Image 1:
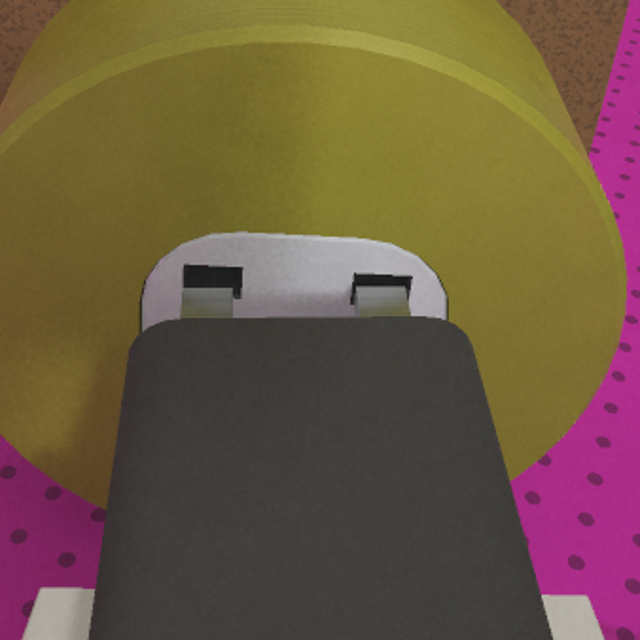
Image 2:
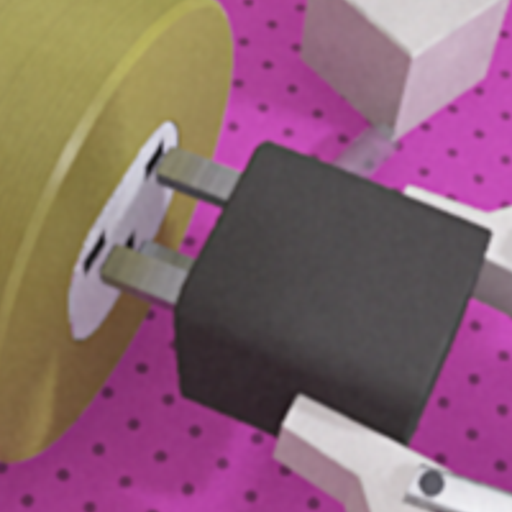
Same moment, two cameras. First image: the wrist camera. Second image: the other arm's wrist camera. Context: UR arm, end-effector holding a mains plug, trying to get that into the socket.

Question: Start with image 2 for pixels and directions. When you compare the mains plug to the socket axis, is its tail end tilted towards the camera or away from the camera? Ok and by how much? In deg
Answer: Towards, 0.2 deg
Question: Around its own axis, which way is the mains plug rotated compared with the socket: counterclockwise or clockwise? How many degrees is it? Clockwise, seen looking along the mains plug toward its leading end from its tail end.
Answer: Counterclockwise, 2.6 deg
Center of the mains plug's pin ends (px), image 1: [292, 352]
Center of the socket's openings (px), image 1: [292, 339]
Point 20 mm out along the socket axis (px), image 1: [292, 461]
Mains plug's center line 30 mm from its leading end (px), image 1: [303, 551]
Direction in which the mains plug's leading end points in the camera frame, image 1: [-0.04, -0.49, 0.87]
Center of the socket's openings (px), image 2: [126, 232]
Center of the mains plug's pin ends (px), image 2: [137, 237]
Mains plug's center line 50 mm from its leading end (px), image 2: [393, 342]
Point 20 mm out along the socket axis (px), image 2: [224, 277]
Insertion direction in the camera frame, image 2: [-0.89, -0.43, 0.16]
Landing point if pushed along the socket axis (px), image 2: [126, 232]
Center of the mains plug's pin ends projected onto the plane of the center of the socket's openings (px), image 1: [292, 339]
